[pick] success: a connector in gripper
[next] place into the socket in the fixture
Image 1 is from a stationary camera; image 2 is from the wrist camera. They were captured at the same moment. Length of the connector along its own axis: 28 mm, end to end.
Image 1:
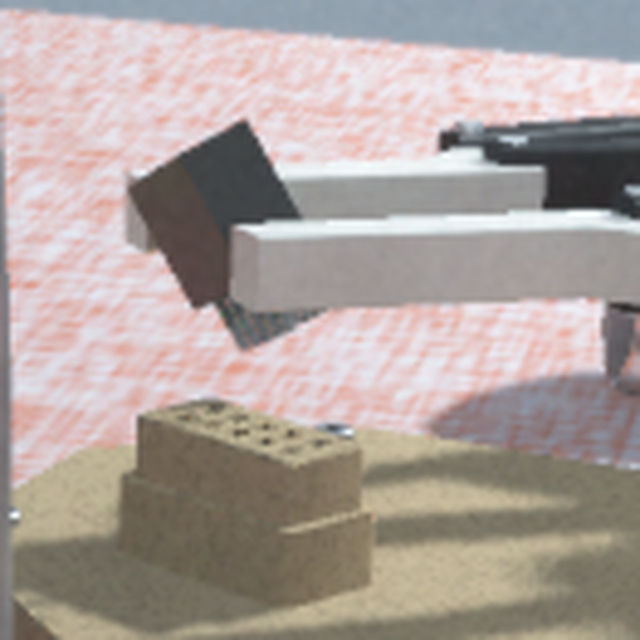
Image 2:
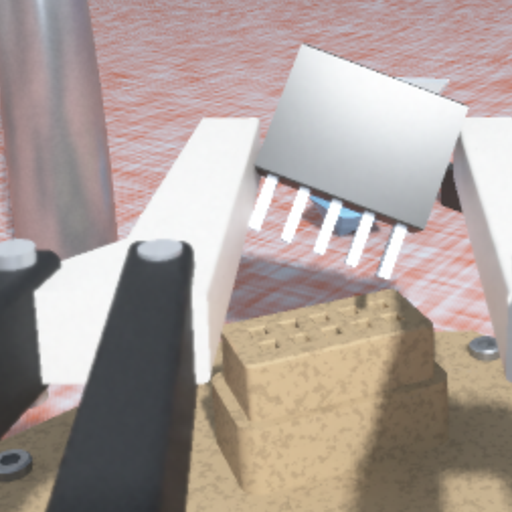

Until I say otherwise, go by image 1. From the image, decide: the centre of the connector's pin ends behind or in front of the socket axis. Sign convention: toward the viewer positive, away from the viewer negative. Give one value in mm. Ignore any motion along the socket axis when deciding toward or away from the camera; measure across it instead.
-1

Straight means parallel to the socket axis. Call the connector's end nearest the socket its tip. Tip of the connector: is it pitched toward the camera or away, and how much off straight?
Toward, 13°

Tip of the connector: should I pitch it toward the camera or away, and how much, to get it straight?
Away, 13°

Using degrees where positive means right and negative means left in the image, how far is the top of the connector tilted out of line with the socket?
-32°

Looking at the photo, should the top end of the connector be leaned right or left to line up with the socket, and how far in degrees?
Right, 32°

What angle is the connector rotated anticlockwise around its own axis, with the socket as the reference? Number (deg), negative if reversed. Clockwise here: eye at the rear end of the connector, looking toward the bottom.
-23

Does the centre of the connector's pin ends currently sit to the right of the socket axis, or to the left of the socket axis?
right
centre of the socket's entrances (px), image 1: [250, 428]
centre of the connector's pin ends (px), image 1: [284, 332]
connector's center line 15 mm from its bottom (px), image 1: [230, 236]
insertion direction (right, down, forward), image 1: [-0.07, 0.94, 0.32]
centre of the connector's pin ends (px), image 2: [317, 253]
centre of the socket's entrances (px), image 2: [326, 324]
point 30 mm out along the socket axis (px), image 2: [316, 139]
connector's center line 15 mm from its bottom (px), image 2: [352, 159]
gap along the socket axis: 14 mm
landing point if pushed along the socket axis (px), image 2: [322, 336]
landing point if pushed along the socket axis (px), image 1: [279, 427]

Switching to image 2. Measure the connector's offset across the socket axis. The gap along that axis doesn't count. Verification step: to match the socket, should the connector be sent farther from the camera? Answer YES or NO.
YES

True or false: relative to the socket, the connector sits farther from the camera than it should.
False
